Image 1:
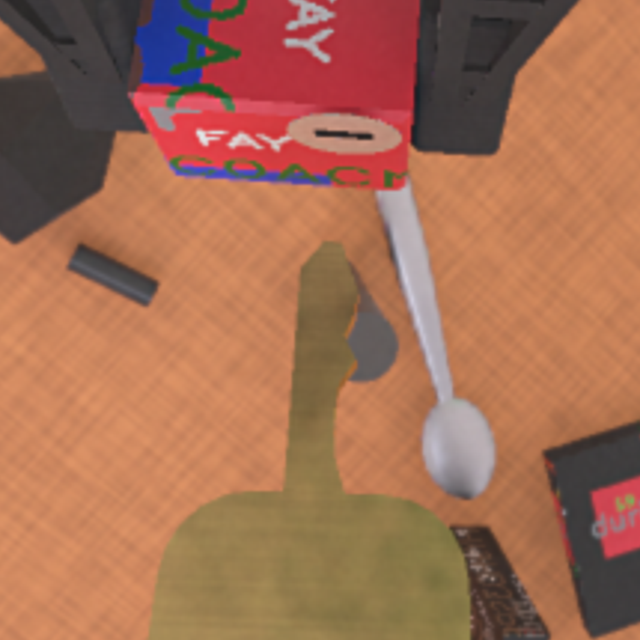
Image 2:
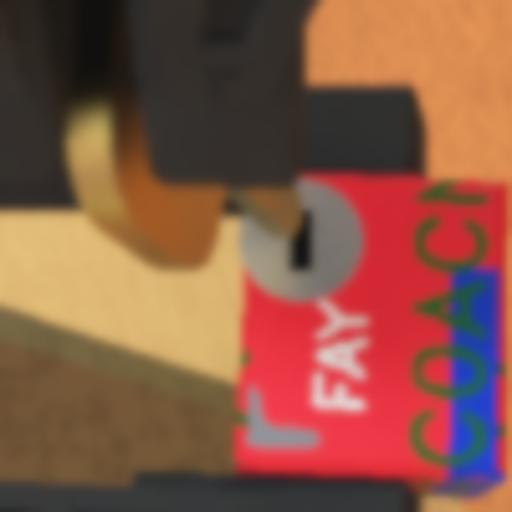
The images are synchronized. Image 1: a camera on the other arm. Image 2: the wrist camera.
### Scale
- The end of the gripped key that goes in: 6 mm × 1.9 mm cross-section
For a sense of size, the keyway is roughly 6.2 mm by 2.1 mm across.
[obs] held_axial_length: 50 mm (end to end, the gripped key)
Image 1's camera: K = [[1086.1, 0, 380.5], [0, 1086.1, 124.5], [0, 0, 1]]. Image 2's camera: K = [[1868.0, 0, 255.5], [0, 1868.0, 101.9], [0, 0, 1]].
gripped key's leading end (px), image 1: (332, 246)
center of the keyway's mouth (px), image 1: (344, 134)
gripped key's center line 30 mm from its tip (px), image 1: (314, 560)
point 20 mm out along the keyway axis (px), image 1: (327, 325)
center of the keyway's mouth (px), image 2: (300, 240)
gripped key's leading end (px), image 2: (292, 213)
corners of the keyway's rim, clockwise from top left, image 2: (291, 208), (313, 209), (310, 272), (288, 271)
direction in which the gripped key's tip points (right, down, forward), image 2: [0.28, 0.31, 0.91]
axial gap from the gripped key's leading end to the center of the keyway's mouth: 12 mm
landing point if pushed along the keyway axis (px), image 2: (290, 240)
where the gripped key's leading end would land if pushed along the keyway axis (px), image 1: (343, 130)
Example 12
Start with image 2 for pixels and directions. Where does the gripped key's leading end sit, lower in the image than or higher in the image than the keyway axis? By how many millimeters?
0 mm
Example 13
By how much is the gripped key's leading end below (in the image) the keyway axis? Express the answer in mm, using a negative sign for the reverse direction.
0
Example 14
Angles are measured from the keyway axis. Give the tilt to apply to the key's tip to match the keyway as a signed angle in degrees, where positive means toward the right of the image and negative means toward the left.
-16°
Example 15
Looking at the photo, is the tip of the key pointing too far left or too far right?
It's pointing too far right.
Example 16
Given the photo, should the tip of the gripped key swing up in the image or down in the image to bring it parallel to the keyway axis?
up
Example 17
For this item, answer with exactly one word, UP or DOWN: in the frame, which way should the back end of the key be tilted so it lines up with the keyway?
DOWN
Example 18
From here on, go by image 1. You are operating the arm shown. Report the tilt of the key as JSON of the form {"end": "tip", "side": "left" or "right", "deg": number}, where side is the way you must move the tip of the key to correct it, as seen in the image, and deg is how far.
{"end": "tip", "side": "right", "deg": 2}
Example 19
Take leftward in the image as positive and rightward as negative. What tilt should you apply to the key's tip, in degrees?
-2°
